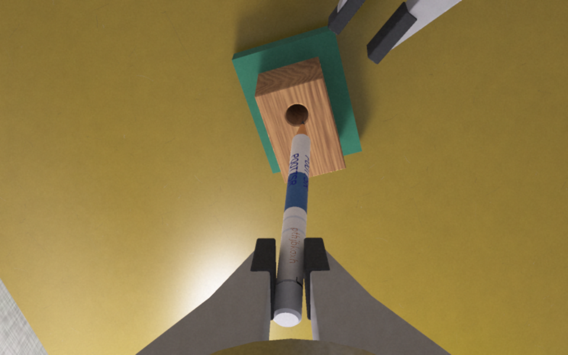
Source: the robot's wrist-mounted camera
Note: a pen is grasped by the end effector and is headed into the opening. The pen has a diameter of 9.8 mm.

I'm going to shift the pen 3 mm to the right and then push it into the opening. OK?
Not yet. That move goes the wrong way. Tilt the pen's tail end 5° to the right and 5° nearer to the camera, pivoting on its leading end. Move the pen 3 mm to the left. Then guide it straight in.
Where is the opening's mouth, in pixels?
[297, 115]
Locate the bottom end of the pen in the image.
[303, 121]
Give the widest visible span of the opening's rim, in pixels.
23 px
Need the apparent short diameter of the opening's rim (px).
21 px
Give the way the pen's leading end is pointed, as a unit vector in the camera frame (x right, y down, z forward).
[0.08, -0.60, 0.79]
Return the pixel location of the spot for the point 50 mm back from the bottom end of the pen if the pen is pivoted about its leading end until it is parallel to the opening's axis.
[306, 166]
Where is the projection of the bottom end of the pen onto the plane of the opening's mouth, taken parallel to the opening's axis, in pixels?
[302, 115]
